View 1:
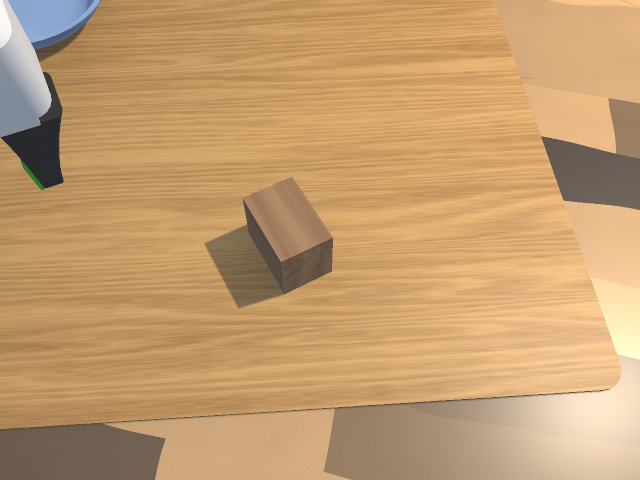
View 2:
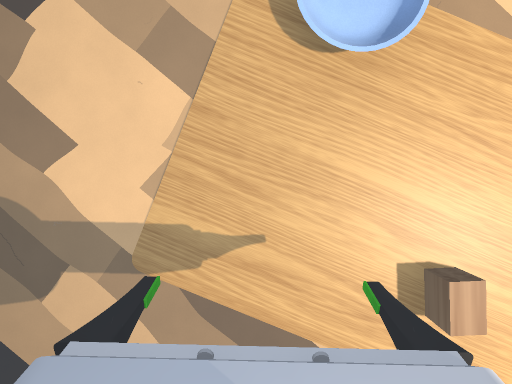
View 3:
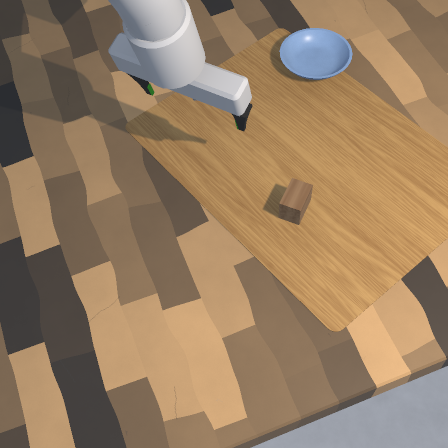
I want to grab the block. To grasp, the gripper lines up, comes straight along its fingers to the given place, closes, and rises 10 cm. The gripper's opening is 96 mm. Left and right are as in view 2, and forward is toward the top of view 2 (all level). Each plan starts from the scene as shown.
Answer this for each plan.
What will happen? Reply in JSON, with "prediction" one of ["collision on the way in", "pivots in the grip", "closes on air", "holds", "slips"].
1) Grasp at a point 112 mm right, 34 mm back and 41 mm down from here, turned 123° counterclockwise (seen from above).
{"prediction": "slips"}
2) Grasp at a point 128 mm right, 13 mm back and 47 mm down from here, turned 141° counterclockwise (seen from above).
{"prediction": "slips"}
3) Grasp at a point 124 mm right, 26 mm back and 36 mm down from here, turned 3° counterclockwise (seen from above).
{"prediction": "holds"}
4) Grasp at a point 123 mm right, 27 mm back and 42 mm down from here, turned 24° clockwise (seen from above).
{"prediction": "holds"}
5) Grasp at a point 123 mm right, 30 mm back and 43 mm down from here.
{"prediction": "holds"}
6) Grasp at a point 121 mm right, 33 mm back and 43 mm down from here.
{"prediction": "holds"}
